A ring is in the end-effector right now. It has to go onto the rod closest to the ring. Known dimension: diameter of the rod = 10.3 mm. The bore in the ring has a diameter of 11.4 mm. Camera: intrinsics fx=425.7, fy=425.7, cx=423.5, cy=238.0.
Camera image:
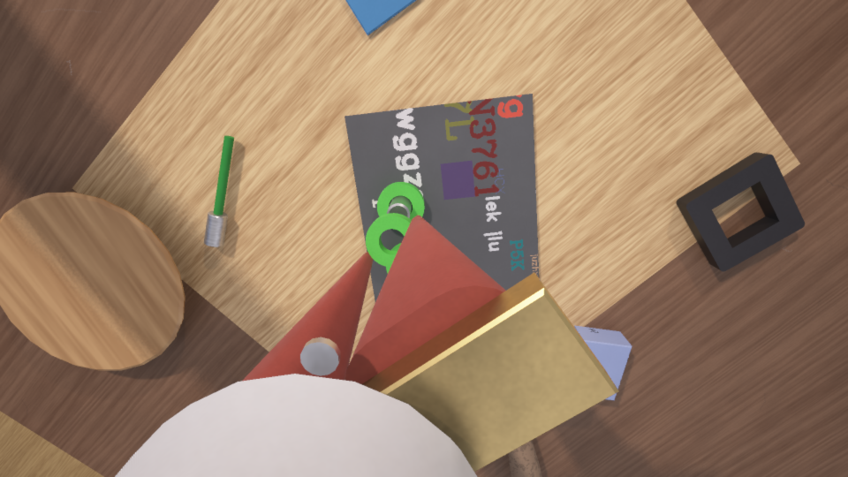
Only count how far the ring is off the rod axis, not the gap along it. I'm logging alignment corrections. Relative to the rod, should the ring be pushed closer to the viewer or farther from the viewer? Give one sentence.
It should be pushed closer to the viewer.

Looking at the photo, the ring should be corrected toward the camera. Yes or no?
Yes
